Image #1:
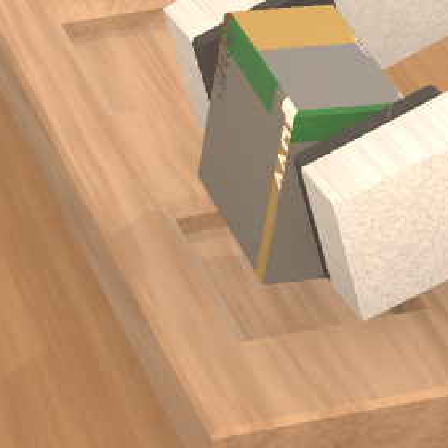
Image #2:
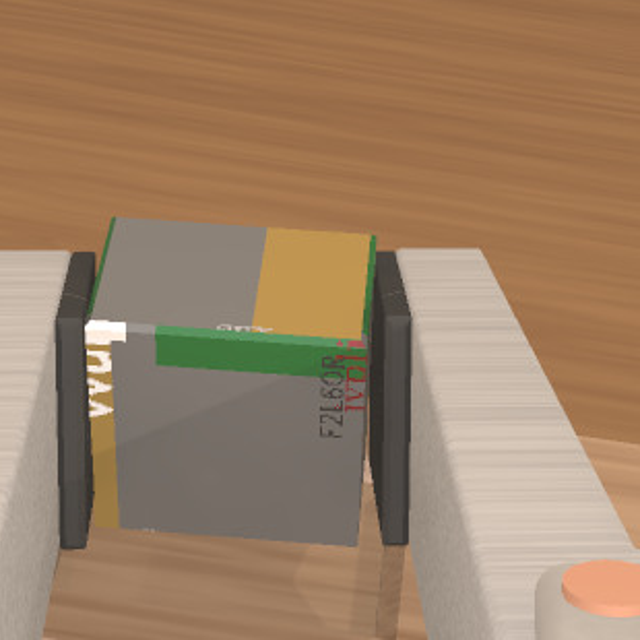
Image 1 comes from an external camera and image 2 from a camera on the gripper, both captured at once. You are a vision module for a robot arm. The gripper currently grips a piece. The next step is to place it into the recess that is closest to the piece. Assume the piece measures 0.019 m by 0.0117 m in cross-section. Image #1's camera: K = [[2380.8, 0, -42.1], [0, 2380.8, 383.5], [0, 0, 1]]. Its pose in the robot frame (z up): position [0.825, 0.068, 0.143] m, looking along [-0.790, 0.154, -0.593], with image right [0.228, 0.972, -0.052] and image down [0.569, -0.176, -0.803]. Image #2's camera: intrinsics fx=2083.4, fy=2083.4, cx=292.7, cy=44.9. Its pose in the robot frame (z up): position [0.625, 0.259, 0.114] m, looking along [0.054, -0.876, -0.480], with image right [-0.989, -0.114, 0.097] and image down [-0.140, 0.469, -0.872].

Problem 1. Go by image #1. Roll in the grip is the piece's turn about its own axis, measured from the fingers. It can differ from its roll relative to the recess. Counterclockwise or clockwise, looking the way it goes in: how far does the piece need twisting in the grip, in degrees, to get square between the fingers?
counterclockwise, 7 degrees
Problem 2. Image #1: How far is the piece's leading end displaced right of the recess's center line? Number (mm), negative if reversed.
-1
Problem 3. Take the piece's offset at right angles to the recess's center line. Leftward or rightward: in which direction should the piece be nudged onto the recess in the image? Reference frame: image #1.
Rightward
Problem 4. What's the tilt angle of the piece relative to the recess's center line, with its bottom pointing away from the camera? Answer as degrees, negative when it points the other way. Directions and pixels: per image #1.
1
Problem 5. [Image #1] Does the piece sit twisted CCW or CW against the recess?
It sits twisted 2° CCW.
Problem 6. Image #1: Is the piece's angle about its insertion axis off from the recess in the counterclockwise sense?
Yes.
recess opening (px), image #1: (287, 253)
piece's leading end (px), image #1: (282, 226)
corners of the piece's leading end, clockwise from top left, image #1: (202, 181), (299, 172), (365, 273), (263, 284)
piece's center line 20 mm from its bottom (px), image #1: (315, 56)
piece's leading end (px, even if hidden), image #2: (234, 480)
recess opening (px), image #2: (227, 519)
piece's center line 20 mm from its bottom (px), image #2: (234, 276)
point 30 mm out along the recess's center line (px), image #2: (263, 182)
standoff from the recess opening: 3 mm
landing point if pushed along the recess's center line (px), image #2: (231, 514)
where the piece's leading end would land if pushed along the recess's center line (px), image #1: (281, 253)
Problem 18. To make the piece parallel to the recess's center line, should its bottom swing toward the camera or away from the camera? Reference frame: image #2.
toward
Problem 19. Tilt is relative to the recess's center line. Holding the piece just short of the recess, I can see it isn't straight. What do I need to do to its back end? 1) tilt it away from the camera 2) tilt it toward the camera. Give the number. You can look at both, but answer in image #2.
1
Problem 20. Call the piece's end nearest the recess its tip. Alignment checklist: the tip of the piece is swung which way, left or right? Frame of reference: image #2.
right
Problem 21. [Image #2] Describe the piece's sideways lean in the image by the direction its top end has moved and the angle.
Left, 4°
